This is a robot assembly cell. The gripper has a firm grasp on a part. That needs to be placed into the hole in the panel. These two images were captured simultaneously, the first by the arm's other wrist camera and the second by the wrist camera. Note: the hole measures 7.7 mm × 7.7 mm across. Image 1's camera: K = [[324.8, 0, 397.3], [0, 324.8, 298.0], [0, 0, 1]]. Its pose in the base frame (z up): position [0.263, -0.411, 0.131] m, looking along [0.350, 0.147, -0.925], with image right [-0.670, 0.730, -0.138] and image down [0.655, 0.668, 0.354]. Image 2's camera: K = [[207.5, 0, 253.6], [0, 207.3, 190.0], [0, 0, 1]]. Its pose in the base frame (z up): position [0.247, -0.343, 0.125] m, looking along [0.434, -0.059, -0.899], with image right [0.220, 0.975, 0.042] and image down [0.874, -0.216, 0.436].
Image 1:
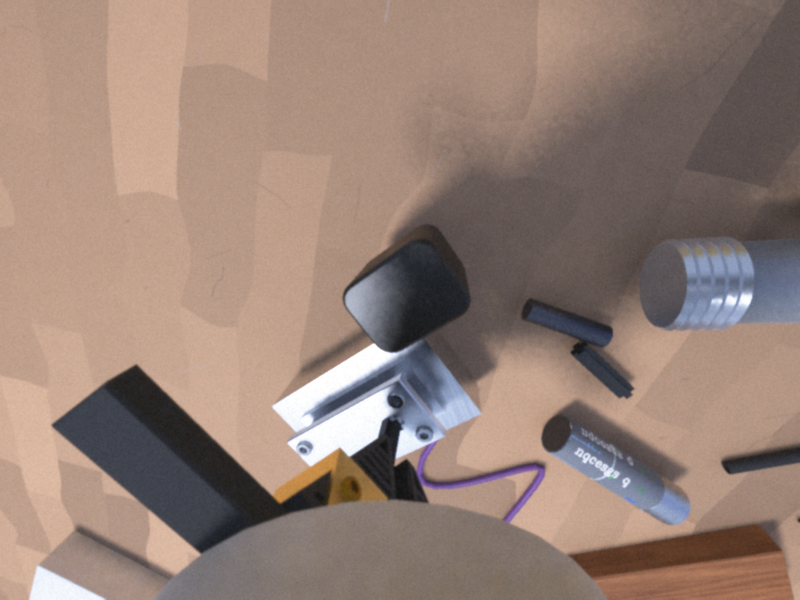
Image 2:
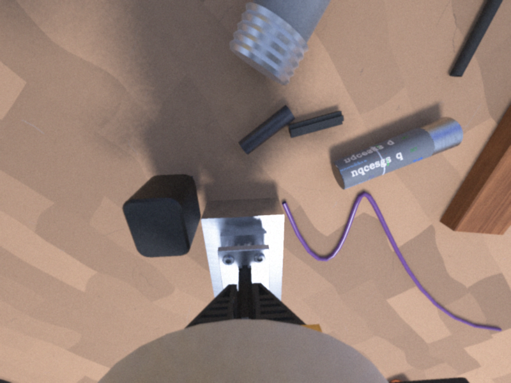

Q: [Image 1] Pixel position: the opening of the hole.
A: x=394, y=424
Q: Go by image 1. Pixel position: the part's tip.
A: x=391, y=425
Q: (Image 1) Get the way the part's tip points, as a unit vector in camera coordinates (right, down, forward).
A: [0.14, -0.35, 0.93]
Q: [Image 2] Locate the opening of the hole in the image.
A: x=244, y=268
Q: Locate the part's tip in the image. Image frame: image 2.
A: x=245, y=269
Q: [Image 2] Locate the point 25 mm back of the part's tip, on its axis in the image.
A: x=245, y=312
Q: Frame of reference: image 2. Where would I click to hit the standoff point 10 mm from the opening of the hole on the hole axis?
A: x=245, y=282
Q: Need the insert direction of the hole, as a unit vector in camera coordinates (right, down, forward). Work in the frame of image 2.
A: [-0.04, -0.44, 0.90]
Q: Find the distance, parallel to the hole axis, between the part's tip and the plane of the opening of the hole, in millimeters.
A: 0 mm
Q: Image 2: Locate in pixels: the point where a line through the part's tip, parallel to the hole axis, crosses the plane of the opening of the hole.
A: x=245, y=269
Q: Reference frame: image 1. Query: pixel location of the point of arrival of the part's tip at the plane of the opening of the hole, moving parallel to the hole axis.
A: x=391, y=425
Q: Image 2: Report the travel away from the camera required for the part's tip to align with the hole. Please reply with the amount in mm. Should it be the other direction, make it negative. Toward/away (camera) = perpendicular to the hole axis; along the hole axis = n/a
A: -1
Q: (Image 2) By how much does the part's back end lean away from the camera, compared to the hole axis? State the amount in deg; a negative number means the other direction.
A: 0.0
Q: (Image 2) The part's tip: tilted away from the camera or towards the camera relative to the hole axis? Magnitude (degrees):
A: 0.0 degrees
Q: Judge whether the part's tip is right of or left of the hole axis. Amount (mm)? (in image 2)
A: 0 mm
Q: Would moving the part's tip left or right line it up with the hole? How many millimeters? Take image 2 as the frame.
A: 0 mm
